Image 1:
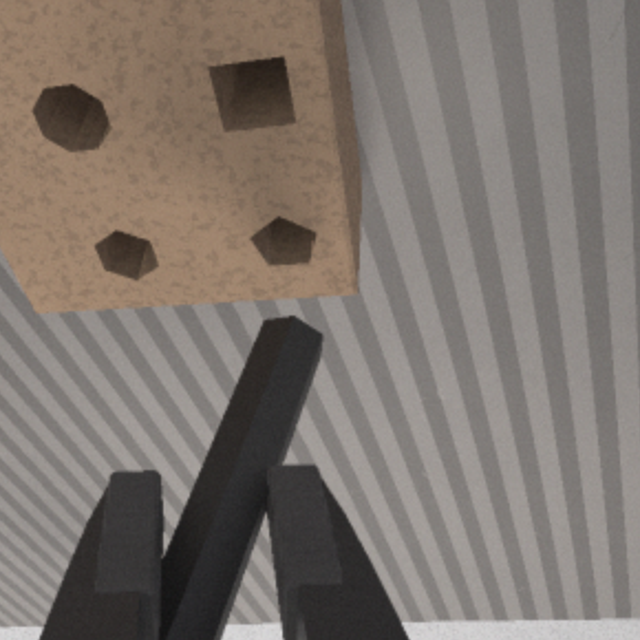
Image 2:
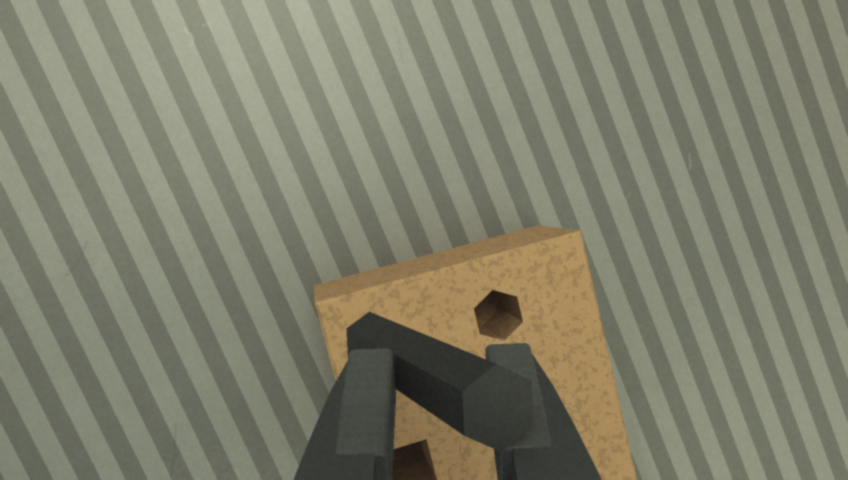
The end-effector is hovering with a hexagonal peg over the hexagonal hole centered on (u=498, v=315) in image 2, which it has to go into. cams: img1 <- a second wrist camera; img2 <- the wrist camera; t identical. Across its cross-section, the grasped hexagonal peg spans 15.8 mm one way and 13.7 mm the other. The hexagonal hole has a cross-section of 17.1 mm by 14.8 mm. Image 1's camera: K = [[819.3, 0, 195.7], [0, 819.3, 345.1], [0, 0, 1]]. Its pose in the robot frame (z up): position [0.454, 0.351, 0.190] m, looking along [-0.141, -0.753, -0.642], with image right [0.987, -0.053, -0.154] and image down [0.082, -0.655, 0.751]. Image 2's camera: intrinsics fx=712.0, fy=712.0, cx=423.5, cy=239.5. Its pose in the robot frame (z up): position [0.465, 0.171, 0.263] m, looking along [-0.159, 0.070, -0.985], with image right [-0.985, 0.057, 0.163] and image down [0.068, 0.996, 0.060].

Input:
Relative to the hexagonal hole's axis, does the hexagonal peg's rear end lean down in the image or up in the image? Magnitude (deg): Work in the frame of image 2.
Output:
up, 2°

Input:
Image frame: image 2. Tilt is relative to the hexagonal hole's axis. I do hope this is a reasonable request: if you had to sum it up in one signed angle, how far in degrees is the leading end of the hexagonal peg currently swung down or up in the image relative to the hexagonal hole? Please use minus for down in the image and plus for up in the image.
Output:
-2°

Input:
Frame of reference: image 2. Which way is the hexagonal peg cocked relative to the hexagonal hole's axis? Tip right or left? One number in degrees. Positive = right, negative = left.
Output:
-12

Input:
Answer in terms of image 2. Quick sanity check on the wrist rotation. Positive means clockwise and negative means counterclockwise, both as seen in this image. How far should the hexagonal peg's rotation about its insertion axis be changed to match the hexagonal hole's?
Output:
-12°

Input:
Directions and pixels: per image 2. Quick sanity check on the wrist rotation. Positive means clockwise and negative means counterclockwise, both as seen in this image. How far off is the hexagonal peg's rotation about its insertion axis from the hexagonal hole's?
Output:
12°

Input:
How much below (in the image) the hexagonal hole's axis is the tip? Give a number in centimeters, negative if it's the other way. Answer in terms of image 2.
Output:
0.19

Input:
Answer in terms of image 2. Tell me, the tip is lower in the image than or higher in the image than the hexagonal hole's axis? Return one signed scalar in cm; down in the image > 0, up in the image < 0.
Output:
0.19
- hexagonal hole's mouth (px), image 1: (126, 255)
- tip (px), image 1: (292, 338)
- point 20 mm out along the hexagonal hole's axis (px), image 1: (109, 314)
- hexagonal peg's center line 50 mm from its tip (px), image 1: (218, 530)
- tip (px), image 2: (370, 339)
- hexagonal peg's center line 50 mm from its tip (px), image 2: (438, 375)
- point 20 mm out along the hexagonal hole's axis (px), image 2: (516, 326)
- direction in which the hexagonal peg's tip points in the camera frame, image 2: [-0.36, -0.02, 0.93]
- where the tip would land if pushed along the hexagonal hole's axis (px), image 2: (364, 325)
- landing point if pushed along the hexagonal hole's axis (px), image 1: (299, 269)

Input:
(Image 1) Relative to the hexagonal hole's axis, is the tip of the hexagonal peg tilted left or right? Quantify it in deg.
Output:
right, 11°

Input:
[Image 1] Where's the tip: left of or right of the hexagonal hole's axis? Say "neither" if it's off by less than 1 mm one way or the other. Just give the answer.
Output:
right

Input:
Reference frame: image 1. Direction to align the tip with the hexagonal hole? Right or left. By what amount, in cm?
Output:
left, 4.24 cm
